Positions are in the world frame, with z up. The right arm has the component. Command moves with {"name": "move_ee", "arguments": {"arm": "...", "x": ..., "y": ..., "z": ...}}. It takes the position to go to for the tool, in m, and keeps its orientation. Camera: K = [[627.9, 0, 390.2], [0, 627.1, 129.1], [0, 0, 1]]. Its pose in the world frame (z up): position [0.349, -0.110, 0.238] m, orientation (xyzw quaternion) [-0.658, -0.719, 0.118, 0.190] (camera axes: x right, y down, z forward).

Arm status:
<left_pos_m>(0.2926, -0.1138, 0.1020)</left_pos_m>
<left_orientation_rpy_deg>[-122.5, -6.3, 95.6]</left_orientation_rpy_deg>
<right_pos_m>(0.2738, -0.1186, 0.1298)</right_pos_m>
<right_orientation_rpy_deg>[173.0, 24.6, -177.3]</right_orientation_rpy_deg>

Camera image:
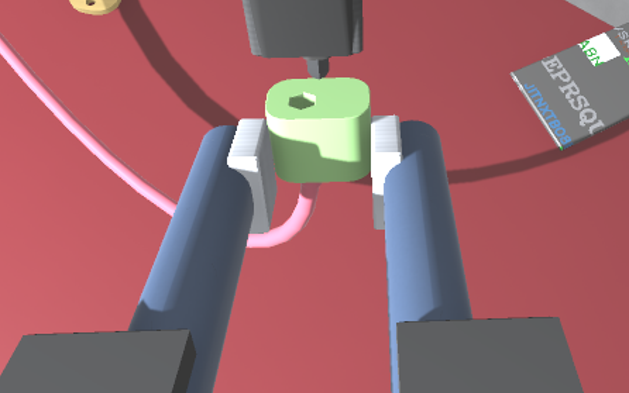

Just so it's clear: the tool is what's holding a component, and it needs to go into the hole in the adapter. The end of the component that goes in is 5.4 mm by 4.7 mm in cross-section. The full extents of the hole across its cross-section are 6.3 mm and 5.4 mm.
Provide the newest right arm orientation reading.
[173.0, 24.6, -177.3]
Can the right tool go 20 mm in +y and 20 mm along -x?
{"name": "move_ee", "arguments": {"arm": "right", "x": 0.2538, "y": -0.0986, "z": 0.1298}}
